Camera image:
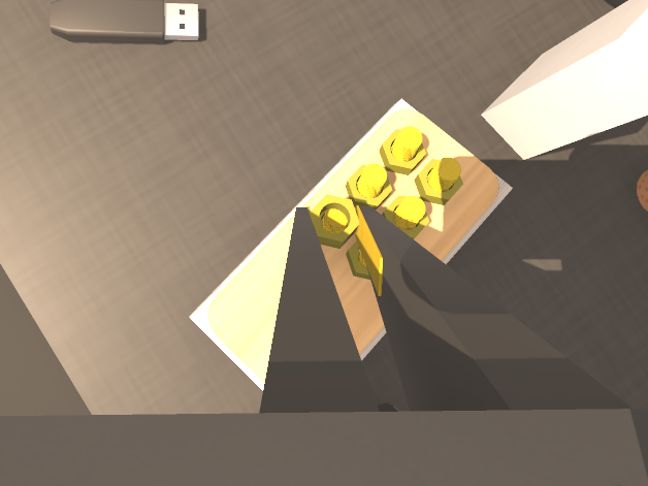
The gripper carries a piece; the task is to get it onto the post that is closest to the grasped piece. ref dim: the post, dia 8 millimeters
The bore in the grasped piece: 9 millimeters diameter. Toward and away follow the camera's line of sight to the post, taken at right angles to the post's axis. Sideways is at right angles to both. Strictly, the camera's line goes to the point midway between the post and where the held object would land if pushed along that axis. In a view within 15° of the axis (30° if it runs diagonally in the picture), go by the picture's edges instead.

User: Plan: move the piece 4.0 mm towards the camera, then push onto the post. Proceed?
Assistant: Not yet. That move goes the wrong way. Move the piece 4.0 mm away from the camera. Then push it straight on.
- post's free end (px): [337, 214]
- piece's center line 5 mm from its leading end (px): [334, 219]
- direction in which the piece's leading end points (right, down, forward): [0.03, 0.29, 0.96]
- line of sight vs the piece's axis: 14°
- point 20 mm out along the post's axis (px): [345, 194]
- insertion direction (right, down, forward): [0.02, 0.31, 0.95]
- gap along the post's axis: 2.7 mm
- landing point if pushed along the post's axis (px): [331, 225]
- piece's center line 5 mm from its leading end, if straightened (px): [334, 218]
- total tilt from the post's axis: 1°
